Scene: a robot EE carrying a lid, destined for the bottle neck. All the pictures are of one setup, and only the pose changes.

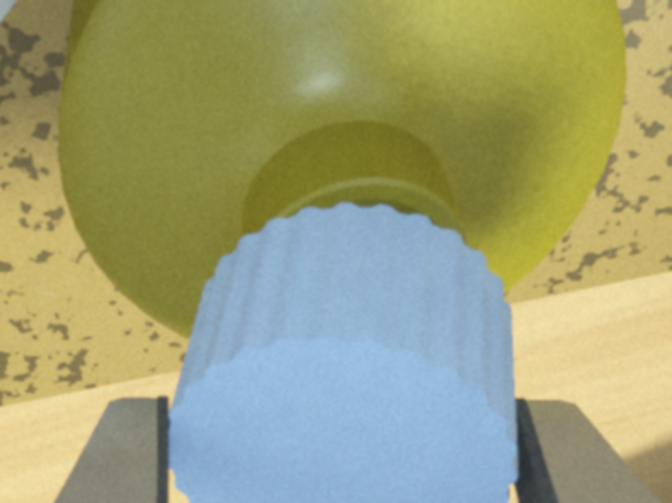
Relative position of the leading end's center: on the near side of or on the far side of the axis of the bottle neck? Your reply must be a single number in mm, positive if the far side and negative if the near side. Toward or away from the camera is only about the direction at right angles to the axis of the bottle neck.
-0.7

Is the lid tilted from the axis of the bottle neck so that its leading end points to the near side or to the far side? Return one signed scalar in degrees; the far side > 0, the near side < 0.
4

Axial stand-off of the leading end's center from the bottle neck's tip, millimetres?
9.8 mm

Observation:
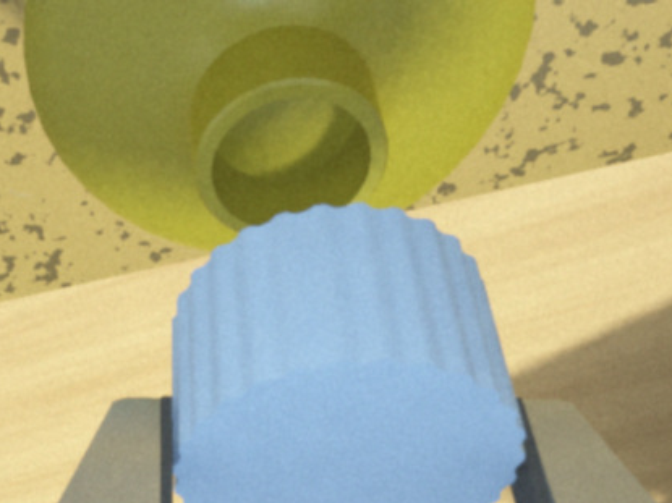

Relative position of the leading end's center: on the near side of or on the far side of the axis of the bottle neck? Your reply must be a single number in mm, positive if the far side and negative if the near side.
-3.6

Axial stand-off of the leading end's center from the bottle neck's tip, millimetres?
30.2 mm
